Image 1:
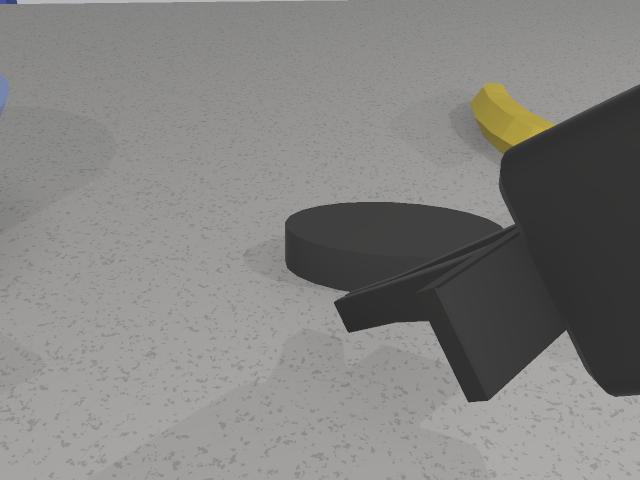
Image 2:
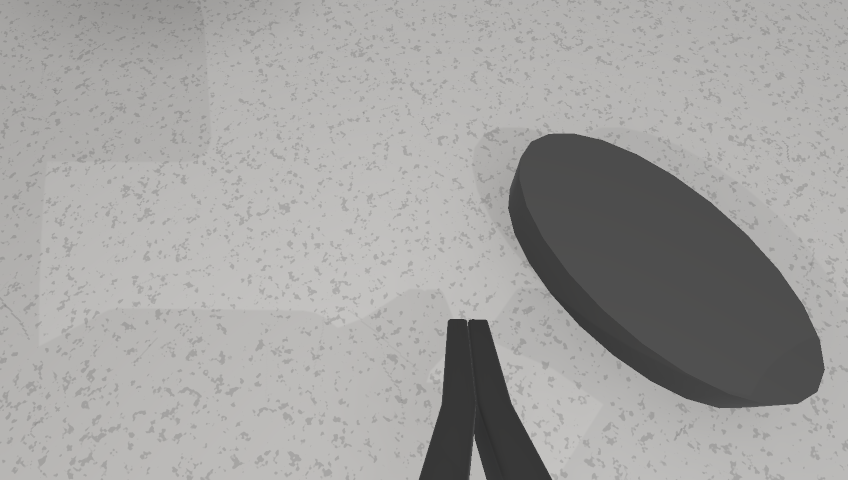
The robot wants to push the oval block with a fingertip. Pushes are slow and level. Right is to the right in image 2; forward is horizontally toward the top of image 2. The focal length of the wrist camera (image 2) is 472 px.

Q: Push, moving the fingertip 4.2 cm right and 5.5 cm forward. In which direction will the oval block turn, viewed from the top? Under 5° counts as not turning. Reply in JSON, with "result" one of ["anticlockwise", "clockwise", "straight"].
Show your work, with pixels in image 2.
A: The push goes from [466, 338] to [602, 149].
In image 2, it goes mostly up.
The center of mass is at [643, 265]. Projected to the push's height, it's at [649, 260].
The push's line passes left of the center of mass.
Pushing up, left of the center of mass, turns it clockwise.
Answer: {"result": "clockwise"}

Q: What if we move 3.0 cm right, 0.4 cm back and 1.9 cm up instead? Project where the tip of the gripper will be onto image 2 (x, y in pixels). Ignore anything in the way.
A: [616, 340]
